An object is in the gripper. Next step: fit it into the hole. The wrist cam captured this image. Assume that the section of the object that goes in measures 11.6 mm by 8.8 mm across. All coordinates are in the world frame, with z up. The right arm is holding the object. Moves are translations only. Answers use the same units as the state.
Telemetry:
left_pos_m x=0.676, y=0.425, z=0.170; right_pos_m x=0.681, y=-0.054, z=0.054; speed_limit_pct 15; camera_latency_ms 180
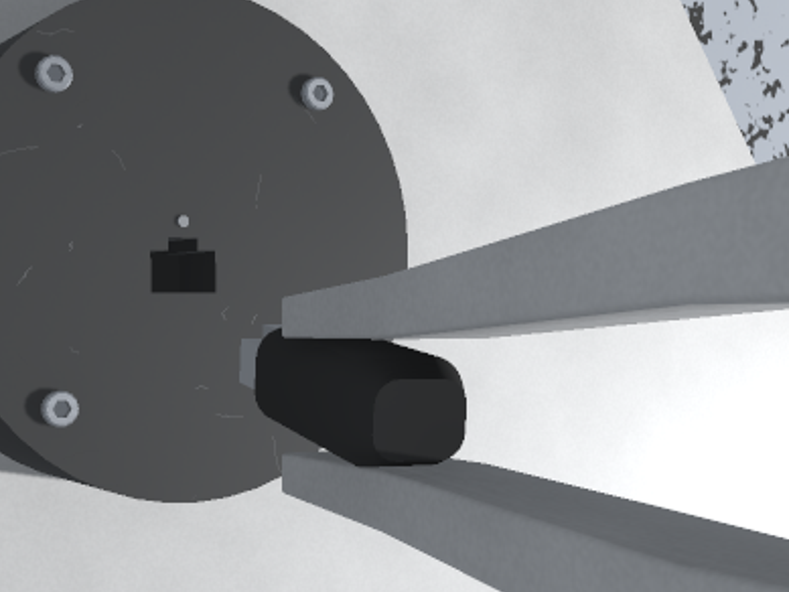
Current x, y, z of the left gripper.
x=0.676, y=0.425, z=0.170
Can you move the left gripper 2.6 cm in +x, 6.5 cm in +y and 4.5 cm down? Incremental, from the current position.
x=0.026, y=0.065, z=-0.045
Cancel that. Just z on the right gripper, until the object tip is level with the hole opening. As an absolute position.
x=0.681, y=-0.054, z=0.022
